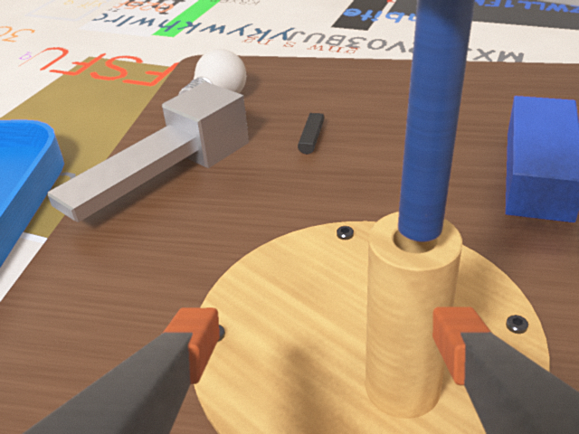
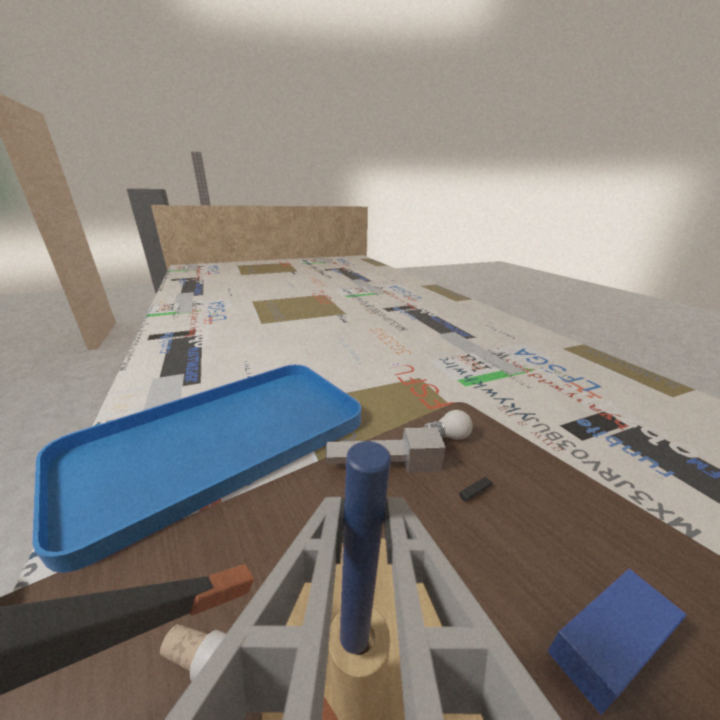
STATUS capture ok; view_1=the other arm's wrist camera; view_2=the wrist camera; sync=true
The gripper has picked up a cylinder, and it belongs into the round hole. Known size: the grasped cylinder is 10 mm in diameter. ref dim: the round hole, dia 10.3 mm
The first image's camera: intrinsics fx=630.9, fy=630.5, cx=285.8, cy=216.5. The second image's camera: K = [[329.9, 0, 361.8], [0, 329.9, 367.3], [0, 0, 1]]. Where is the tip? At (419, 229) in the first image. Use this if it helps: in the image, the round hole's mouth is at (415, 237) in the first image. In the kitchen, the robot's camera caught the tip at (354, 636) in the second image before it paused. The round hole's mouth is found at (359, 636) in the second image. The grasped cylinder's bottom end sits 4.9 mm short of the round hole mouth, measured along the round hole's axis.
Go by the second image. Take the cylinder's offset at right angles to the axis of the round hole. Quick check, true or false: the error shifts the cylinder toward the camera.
True

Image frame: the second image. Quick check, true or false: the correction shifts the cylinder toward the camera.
False

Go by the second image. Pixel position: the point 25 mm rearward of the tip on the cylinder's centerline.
(357, 594)

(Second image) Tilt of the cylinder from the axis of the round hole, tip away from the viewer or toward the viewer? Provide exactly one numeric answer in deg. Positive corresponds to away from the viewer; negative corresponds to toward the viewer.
0.0

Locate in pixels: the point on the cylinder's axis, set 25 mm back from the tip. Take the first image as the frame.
(430, 132)

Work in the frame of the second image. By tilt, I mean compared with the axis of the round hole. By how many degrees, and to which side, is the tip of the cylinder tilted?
2.0° to the left

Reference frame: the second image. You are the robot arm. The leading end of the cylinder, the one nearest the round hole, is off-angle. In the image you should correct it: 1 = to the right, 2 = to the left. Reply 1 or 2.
1

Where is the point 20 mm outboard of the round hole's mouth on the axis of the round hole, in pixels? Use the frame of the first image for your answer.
(421, 166)

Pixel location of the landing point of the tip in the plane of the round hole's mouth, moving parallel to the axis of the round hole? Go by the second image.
(354, 643)

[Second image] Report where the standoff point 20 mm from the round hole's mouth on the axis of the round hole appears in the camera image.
(360, 604)

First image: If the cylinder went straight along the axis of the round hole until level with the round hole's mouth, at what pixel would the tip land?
(418, 245)

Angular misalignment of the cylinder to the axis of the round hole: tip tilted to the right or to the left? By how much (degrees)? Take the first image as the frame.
1.1° left

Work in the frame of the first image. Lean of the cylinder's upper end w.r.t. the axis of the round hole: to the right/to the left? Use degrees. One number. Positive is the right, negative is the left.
1.1
